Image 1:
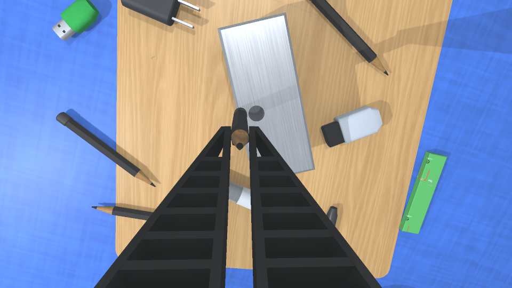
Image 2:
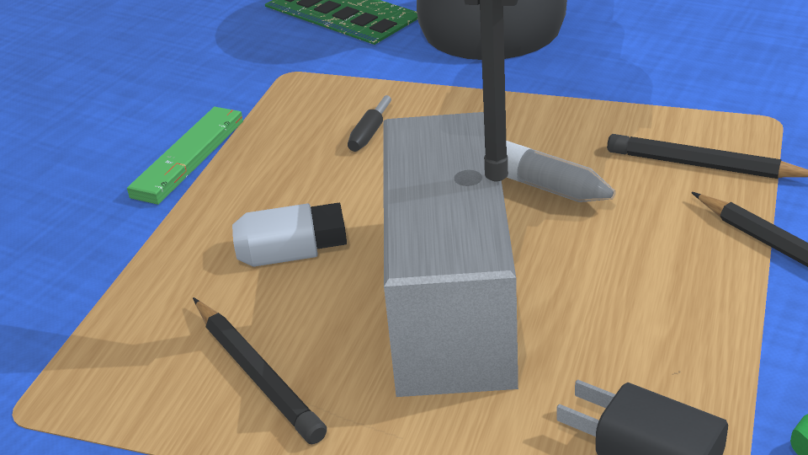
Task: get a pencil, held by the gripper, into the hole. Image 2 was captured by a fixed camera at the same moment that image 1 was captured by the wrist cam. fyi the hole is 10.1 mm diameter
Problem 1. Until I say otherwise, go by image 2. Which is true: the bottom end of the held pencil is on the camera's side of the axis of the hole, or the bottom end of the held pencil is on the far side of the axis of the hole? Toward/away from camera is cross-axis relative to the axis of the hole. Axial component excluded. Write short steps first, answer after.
Leading end at [496, 176], hole at [468, 177]
Gap along the axis ≈ 1.3 mm
Pushed straight in, it lands at [496, 179]
Its miss has a component of 2.7 px towards the camera
Scale that way ≈ 1.61 px/mm
Offset = 2.7 / 1.61 = 1.7 mm
Final answer: camera's side
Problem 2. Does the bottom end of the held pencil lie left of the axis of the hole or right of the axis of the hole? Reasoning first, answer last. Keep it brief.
Leading end at [496, 176], hole at [468, 177]
Gap along the axis ≈ 1.3 mm
Pushed straight in, it lands at [496, 179]
Its miss has a component of 28.4 px right
Scale that way ≈ 2.85 px/mm
Offset = 28.4 / 2.85 = 10.0 mm
Final answer: right
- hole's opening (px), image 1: [256, 113]
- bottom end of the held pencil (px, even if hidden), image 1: [240, 113]
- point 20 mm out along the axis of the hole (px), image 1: [258, 118]
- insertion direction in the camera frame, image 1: [-0.04, -0.23, 0.97]
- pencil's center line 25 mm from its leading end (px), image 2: [494, 115]
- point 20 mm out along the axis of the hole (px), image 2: [465, 129]
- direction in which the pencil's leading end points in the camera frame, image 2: [0.07, 0.80, 0.60]
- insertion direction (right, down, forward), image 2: [0.07, 0.80, 0.60]
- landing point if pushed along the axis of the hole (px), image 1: [240, 113]
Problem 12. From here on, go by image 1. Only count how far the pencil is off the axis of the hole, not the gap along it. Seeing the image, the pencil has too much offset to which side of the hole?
The left
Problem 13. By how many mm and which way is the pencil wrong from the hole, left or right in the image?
10.1 mm left
